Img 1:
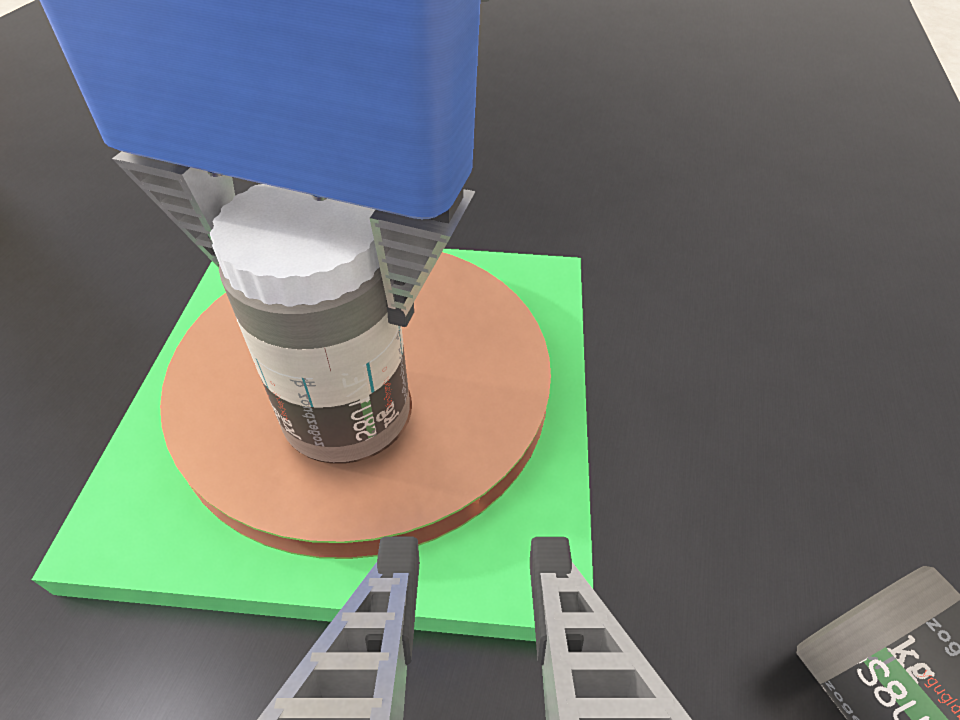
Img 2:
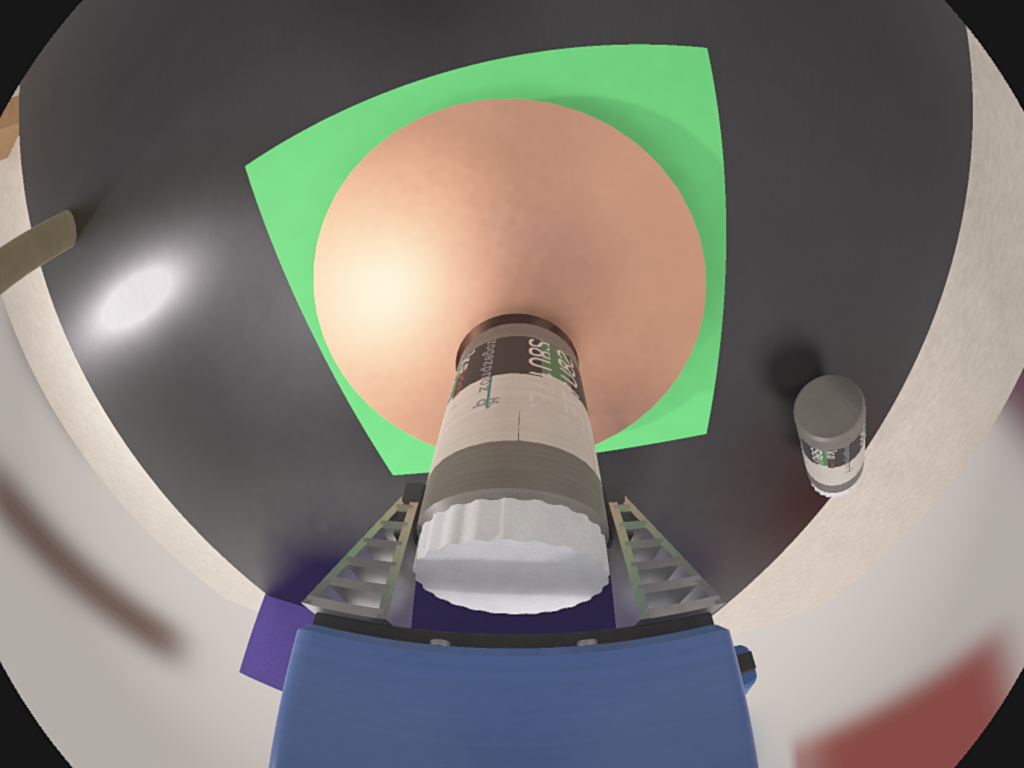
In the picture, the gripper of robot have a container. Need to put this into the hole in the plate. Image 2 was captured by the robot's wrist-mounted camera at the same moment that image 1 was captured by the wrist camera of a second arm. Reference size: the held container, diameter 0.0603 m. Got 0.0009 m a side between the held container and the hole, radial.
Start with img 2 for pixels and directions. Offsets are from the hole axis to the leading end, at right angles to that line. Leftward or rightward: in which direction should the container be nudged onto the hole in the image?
Leftward
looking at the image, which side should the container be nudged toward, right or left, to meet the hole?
left
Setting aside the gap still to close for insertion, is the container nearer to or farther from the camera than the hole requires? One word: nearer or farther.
farther
